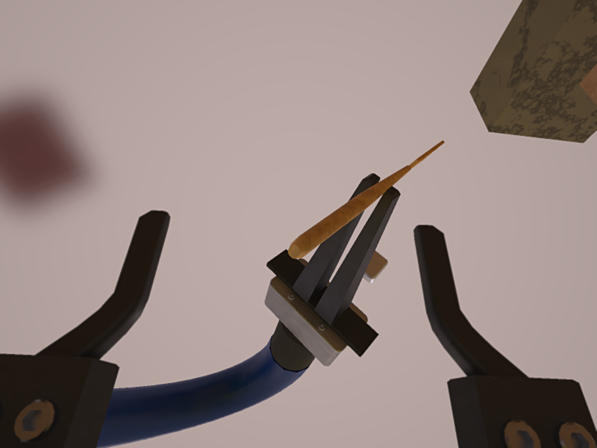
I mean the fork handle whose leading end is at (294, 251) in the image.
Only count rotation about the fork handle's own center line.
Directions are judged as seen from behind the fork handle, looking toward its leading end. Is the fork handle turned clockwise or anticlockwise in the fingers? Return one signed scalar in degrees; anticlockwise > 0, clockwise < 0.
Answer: 17
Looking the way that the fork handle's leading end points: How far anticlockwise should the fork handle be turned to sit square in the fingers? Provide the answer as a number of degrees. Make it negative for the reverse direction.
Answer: -17
